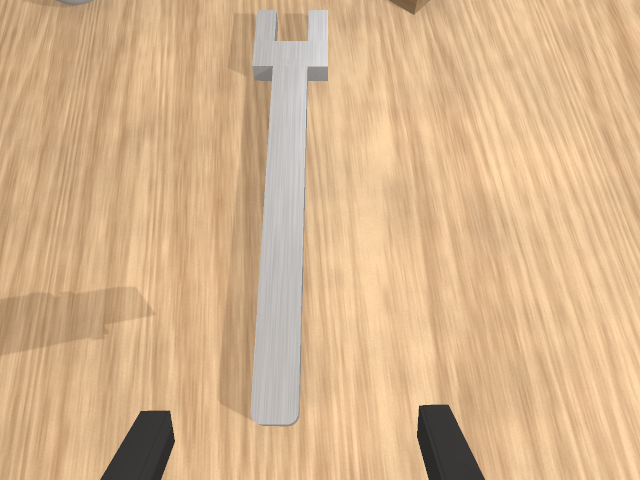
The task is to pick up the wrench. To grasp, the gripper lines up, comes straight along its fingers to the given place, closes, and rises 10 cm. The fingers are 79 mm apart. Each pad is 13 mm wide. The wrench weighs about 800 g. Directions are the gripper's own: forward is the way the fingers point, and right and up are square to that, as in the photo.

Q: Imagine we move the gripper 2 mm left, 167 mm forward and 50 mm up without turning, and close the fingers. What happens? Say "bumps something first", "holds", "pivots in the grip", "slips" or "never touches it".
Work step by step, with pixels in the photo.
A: Open fingertips: (235, 165) and (364, 162)
Their height above the table: 12 mm
Way in: clear.
The fingers overlap it by 8 mm from their tips.
Width at the pads: 23 mm
Once gripped, the pads press on it head-on.
Weight: about 800 g
Center of mass: (286, 163)
The pads can hold that.
Answer: holds
